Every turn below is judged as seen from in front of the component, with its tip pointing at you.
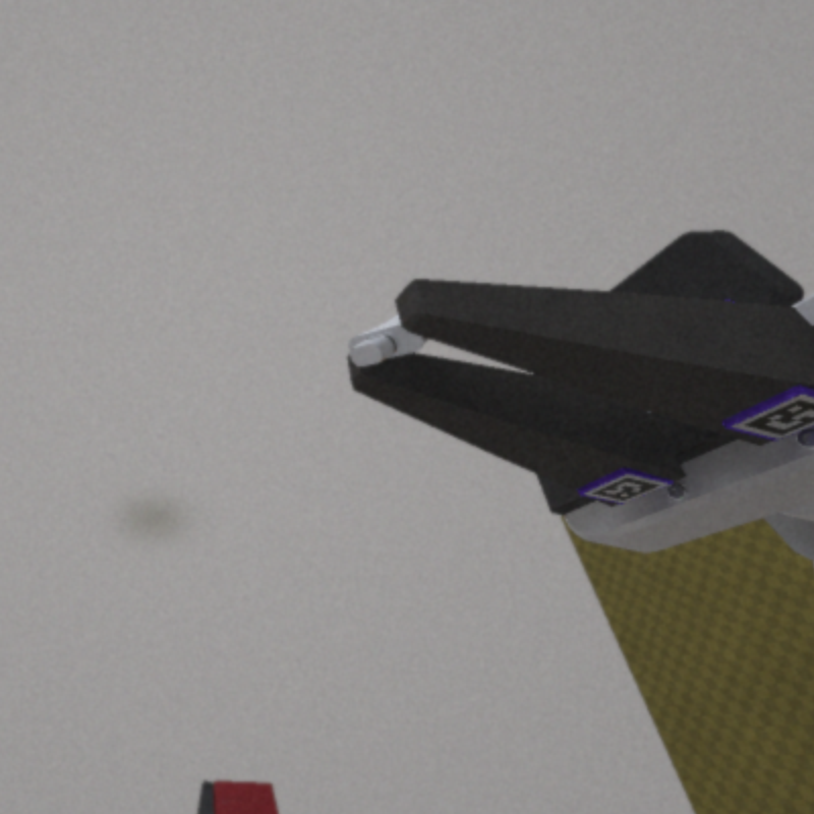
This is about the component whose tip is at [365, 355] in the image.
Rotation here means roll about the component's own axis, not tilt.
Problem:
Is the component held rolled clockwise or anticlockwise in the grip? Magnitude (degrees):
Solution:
28° clockwise
